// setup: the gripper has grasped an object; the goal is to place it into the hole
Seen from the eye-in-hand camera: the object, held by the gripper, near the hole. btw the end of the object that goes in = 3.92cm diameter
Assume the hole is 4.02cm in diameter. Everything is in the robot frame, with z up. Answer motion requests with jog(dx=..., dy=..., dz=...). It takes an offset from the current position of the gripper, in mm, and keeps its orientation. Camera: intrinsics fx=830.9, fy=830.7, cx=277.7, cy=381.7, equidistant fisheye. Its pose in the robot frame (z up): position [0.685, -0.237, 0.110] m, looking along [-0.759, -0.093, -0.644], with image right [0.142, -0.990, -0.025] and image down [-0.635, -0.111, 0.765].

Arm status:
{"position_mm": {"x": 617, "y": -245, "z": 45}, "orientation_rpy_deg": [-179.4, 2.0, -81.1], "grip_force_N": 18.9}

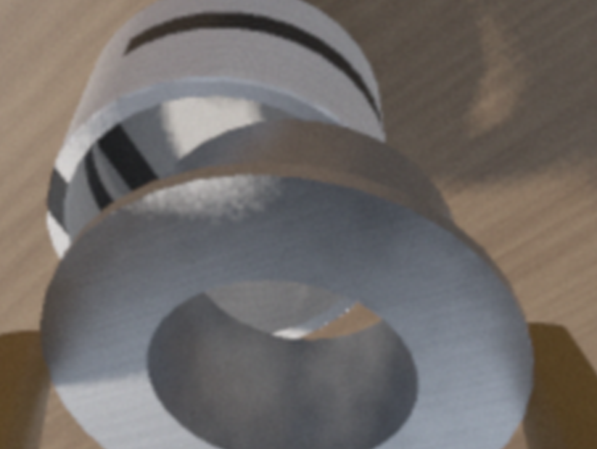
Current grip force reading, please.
18.9 N

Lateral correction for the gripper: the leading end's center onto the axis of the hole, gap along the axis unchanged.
jog(dx=-1, dy=10, dz=0)

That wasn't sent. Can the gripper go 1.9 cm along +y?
jog(dx=0, dy=19, dz=0)
